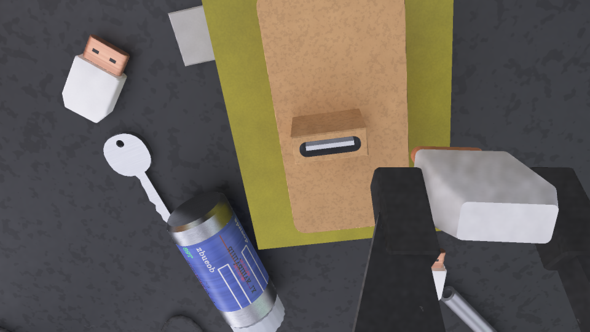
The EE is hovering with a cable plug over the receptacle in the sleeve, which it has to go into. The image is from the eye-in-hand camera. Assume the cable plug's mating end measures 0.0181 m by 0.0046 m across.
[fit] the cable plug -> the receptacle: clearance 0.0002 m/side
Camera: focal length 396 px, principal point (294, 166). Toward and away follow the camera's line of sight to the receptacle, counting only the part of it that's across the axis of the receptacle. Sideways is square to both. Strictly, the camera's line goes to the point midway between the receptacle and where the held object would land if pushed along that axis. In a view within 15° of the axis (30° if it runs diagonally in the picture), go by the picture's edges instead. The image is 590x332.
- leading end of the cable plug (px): (446, 155)
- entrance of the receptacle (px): (330, 146)
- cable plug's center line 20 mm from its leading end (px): (473, 185)
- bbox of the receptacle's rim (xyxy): [299, 136, 361, 156]
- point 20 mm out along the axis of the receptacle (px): (334, 177)
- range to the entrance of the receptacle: 11.9 cm
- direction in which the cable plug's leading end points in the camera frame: [0.08, -0.34, 0.94]
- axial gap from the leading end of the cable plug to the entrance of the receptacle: 0.0148 m
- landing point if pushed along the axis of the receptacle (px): (430, 134)
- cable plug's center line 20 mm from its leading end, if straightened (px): (476, 193)

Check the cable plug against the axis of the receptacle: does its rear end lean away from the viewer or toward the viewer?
toward

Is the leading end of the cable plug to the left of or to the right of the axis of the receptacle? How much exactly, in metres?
0.0277 m right

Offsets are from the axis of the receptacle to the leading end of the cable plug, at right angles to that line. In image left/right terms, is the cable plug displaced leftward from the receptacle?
No

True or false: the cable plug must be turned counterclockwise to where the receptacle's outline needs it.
True
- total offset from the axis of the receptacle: 0.0293 m
